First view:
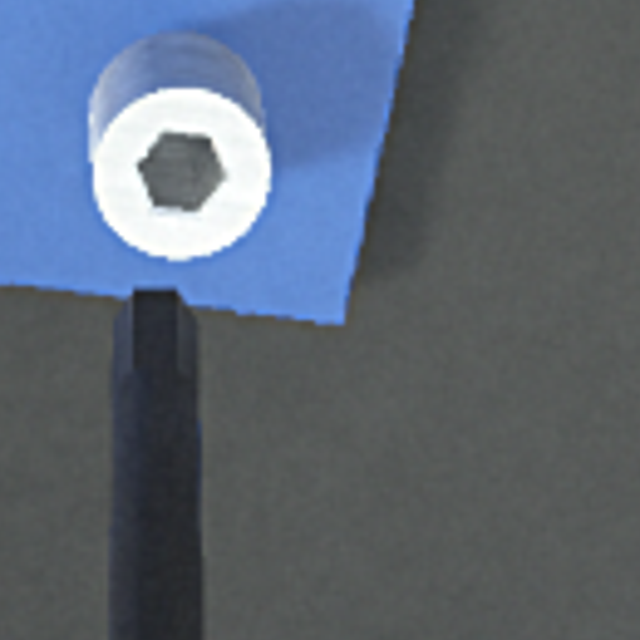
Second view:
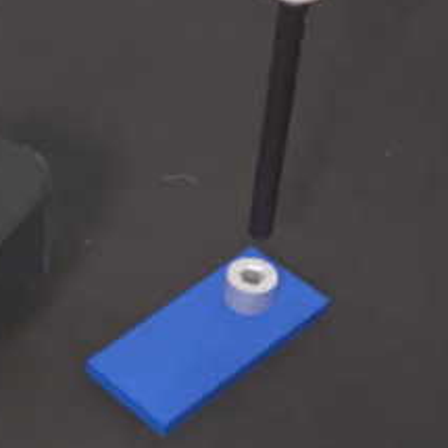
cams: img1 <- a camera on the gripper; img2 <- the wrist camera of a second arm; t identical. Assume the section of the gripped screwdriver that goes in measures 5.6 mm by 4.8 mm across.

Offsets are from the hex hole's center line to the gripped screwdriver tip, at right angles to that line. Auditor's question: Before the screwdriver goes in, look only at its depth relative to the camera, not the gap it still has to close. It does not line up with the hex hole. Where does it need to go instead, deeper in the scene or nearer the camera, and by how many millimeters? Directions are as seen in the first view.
Nearer the camera, 1 mm
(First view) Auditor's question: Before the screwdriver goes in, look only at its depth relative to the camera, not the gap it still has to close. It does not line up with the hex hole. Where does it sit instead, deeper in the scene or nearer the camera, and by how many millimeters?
Deeper in the scene, 1 mm
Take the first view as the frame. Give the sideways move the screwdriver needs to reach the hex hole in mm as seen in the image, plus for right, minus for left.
+3 mm
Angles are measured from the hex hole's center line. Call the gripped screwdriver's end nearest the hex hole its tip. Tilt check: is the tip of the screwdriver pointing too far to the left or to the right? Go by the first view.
right
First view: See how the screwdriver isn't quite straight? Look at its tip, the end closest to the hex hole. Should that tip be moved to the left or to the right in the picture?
Left
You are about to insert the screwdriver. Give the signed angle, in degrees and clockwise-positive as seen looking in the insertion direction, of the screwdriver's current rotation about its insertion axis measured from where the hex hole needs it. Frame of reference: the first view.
-9°
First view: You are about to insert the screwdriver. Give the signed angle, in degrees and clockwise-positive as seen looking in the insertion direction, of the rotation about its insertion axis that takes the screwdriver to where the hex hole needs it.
+9°
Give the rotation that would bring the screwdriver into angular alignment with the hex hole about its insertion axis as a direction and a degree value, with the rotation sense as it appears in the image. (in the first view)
clockwise 9 deg
